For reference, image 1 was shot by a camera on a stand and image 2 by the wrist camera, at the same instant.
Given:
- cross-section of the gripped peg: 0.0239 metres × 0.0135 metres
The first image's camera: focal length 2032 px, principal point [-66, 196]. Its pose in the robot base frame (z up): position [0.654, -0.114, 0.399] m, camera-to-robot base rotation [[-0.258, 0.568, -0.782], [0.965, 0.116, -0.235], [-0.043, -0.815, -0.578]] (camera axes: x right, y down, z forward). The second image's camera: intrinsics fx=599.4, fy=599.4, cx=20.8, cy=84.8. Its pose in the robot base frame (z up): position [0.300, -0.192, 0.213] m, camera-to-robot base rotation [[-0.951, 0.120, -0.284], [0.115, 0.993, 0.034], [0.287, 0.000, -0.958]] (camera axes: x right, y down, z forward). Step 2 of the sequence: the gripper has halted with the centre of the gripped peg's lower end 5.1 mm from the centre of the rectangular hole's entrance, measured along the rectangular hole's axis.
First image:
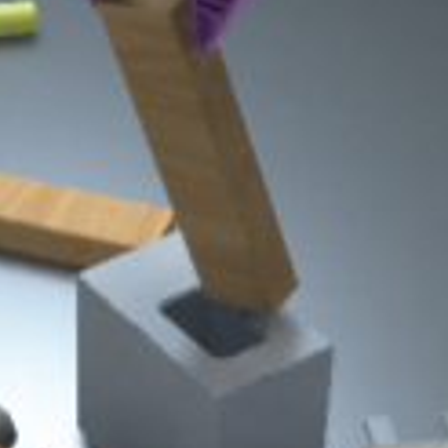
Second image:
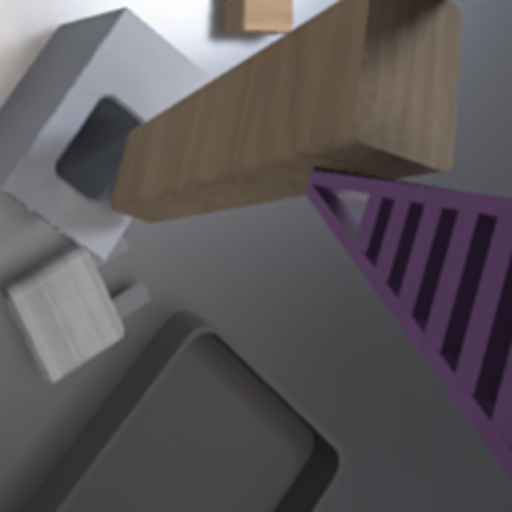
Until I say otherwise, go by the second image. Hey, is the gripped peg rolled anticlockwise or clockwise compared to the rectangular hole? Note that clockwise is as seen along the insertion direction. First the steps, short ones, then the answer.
Across its tip, its midline runs from [132, 217] to [151, 136]
Matched to the rectangular hole, that would run from [121, 212] to [161, 141]
So it's rolled about 15° anticlockwise
So: anticlockwise

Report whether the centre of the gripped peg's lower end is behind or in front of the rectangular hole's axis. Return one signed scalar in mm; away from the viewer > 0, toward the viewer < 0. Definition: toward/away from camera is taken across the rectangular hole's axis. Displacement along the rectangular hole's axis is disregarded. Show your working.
The second image: tip at [142, 176], rectangular hole at [101, 148]
The first image: tip at [251, 289], rectangular hole at [212, 321]
Let g be the gap along the axis, d the offset away from the second image's camera, and s the offset downward in the second image
s ≈ 4.5 mm
In the second image it looks 12.7 mm out along the axis: 0.42 g + 0.91 d - 0.03 s = 12.7
In the first image it looks 9.0 mm out along the axis: 0.78 g + 0.54 d - 0.31 s = 9.0
Solving: g = 5.2 mm, d = 11.7 mm
So: 11.7

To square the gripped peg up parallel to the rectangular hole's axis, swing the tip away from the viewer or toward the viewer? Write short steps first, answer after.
Tip at [142, 176]
50 mm back along its center line: [229, 141]
If it were straight, that would be at [261, 212]
The difference has a component of 39.7 px toward the viewer
At about 4.23 px/mm, that's 39.7 / 4.23 = 9.4 mm
Its tail end leans asin(9.4 / 50) = 11° that way, so its tip points away from the viewer
So: toward

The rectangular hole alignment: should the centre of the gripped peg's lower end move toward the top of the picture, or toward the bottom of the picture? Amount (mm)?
4.5 mm up
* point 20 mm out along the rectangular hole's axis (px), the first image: [215, 261]
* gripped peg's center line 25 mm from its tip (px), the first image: [225, 218]
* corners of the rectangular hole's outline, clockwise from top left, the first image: [156, 306], [205, 284], [270, 336], [219, 359]
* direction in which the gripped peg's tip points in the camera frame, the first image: [0.35, 0.77, 0.54]
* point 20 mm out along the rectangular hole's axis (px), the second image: [134, 156]
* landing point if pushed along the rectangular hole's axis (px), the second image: [133, 173]
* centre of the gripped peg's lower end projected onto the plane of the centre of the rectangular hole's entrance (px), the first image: [250, 304]
